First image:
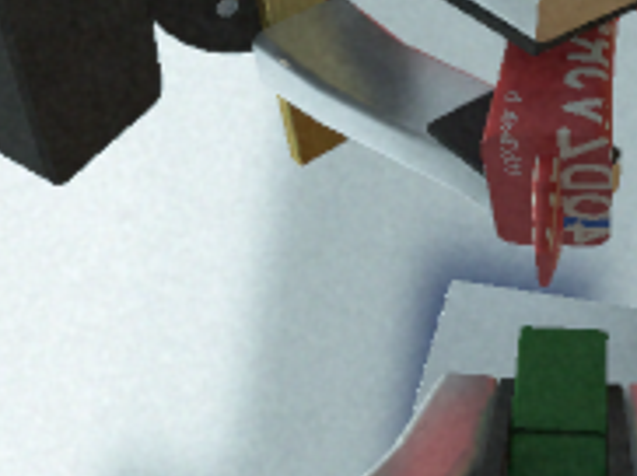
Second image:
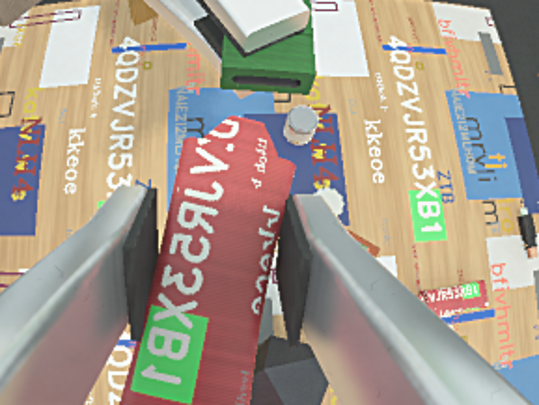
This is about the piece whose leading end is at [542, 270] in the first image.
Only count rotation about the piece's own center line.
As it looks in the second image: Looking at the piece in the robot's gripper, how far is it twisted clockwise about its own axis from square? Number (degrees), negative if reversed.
4
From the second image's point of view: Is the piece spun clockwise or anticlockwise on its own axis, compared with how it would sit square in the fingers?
Clockwise
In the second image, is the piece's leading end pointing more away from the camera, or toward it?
Away
